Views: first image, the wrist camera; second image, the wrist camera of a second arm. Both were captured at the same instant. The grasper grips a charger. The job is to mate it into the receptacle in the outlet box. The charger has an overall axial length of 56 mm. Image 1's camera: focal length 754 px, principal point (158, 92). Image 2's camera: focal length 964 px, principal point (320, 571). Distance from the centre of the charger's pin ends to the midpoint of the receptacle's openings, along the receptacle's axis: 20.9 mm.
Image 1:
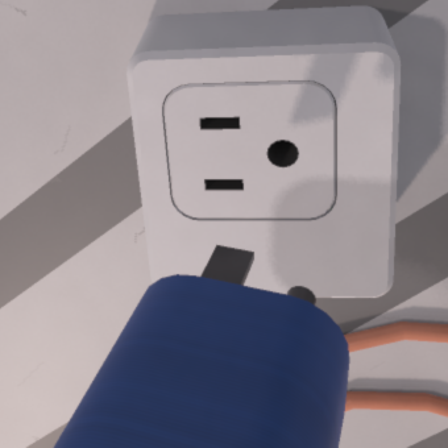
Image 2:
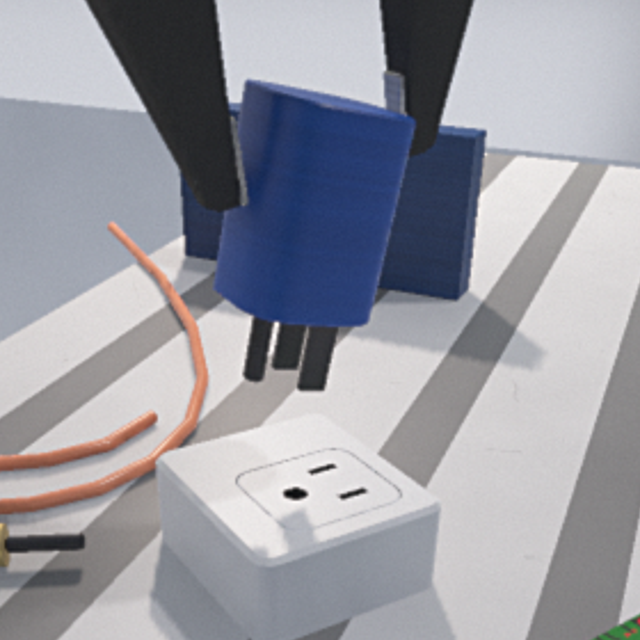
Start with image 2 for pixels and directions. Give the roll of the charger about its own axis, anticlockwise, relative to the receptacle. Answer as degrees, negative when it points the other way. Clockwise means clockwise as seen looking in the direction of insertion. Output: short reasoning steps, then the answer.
Across its tip, its midline runs from (243, 379) to (309, 380)
Matched to the receptacle, that would run from (244, 380) to (307, 379)
So it's rolled about 4° clockwise
Final answer: -4

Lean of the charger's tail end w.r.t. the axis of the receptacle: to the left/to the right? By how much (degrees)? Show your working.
Tip at (276, 379)
50 mm back along its center line: (323, 135)
If it were straight, that would be at (275, 133)
The difference has a component of 48.0 px to the right
At about 5.23 px/mm, that's 48.0 / 5.23 = 9.2 mm
Its tail end leans asin(9.2 / 50) = 11° that way, so its tip points to the left
Final answer: 11 degrees right

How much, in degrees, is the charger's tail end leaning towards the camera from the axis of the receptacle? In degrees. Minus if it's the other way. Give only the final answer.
-6

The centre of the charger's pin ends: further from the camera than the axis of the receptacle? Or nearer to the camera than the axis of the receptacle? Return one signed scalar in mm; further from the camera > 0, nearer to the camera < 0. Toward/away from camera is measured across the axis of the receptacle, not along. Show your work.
Image 2: tip at (276, 379), receptacle at (317, 486)
Image 1: tip at (265, 288), receptacle at (250, 154)
Let g be the gap along the axis, d the offset away from image 2's camera, and s the offset to the right in image 2
s ≈ -9.3 mm
In image 2 it looks 23.2 mm out along the axis: 0.86 g + 0.51 d + 0.01 s = 23.2
In image 1 it looks 21.6 mm out along the axis: 0.47 g + 0.8 d - 0.38 s = 21.6
Solving: g = 21.0 mm, d = 10.2 mm
Final answer: +10.2

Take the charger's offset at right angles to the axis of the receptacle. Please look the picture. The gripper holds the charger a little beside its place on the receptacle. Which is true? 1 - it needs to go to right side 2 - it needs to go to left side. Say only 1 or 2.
1

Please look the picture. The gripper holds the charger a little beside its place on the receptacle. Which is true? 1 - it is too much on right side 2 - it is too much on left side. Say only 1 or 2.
2

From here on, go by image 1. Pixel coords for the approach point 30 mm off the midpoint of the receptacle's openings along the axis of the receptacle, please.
(243, 251)

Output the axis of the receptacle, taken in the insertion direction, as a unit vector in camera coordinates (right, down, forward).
[0.14, -0.40, 0.91]

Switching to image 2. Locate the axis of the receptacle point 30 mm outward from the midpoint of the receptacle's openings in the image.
(321, 360)

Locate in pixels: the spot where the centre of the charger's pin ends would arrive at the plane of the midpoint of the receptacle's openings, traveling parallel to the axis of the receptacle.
(277, 463)

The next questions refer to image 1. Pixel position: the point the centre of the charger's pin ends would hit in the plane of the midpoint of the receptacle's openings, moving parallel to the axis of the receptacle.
(267, 218)

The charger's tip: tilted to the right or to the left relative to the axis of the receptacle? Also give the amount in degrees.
12 degrees right
